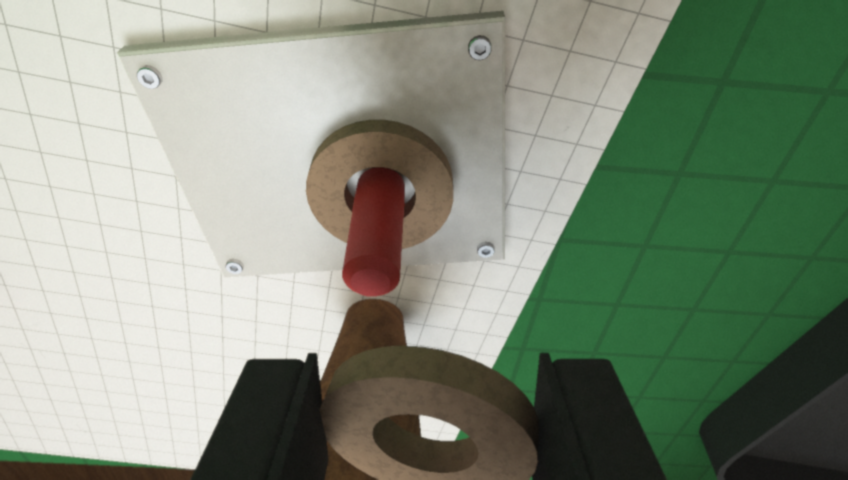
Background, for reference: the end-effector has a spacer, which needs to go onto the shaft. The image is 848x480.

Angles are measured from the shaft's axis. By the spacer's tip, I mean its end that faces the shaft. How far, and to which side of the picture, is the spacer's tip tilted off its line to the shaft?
12° to the right

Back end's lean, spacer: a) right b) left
b

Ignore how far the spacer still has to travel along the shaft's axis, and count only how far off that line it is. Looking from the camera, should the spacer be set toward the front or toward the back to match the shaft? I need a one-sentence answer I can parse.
It should be set toward the front.

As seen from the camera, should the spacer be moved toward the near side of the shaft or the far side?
near

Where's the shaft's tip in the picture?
(370, 283)

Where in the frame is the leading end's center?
(431, 412)

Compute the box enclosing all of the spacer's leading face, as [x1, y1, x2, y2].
[331, 344, 538, 467]

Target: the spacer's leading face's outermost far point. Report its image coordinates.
(425, 462)

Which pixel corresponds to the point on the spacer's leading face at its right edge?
(536, 436)

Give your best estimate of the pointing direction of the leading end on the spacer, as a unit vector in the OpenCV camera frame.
[0.20, -0.64, 0.74]

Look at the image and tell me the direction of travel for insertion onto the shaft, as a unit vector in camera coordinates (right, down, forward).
[0.00, -0.66, 0.75]

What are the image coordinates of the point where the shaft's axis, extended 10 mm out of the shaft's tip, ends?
(366, 320)

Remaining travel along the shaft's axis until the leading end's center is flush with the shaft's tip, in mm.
27 mm

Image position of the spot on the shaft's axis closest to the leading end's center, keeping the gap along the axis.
(357, 400)

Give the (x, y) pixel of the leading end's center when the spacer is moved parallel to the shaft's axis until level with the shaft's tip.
(431, 295)
